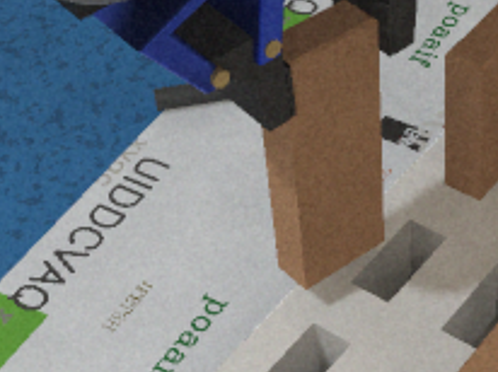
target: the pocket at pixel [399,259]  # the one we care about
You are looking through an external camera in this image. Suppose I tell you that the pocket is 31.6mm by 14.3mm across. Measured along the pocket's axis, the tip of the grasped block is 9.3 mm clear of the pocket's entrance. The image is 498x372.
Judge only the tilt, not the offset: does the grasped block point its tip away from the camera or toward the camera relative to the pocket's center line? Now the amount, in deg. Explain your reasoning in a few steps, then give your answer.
If it were straight, the grasped block would be seen about 42° from end-on
It's seen about 46° from end-on
Its back end leans 46 - 42 = 4° away from the camera, so its tip points toward the camera
Answer: Toward, 4°
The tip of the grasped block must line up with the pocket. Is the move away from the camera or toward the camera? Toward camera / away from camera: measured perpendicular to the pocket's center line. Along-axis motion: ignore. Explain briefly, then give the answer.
Tip at (331, 256), pocket at (399, 259)
Gap along the axis ≈ 9.3 mm
Pushed straight in, it lands at (334, 276)
Its miss has a component of 11.2 px toward the camera
Scale that way ≈ 2.45 px/mm
Offset = 11.2 / 2.45 = 4.6 mm
Answer: Away
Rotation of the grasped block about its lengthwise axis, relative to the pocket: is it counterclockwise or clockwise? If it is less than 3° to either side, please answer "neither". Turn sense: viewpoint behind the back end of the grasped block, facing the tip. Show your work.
Across its tip, its midline runs from (294, 279) to (367, 233)
Matched to the pocket, that would run from (302, 284) to (360, 228)
So it's rolled about 13° clockwise
Answer: Clockwise
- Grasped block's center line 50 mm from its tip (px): (322, 124)
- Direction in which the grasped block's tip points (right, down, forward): [0.04, 0.64, 0.76]
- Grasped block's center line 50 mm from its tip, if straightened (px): (317, 132)
